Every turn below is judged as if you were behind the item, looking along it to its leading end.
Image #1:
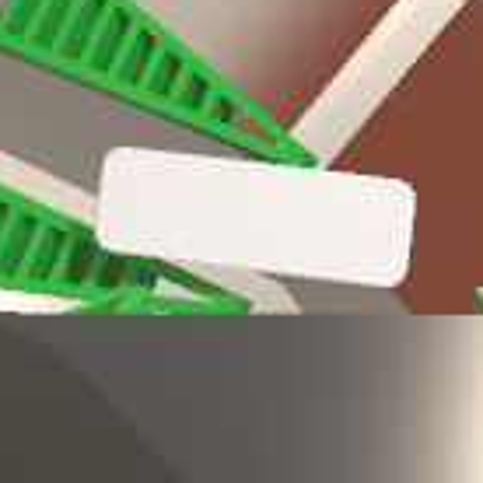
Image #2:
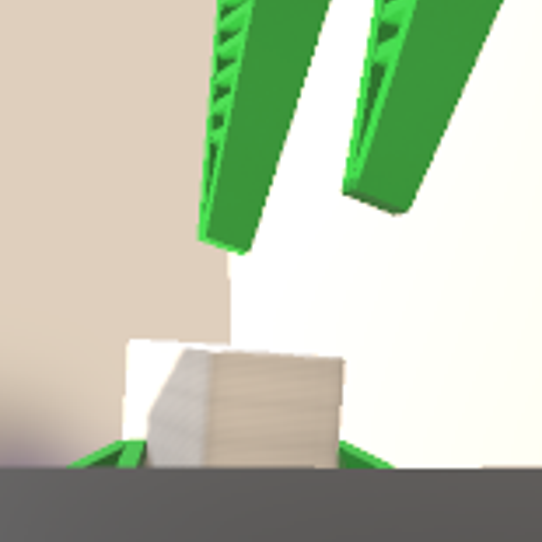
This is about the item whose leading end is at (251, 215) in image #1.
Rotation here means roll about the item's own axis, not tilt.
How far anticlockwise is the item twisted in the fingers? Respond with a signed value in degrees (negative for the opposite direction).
-17

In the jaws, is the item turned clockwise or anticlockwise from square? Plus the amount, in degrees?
17° clockwise
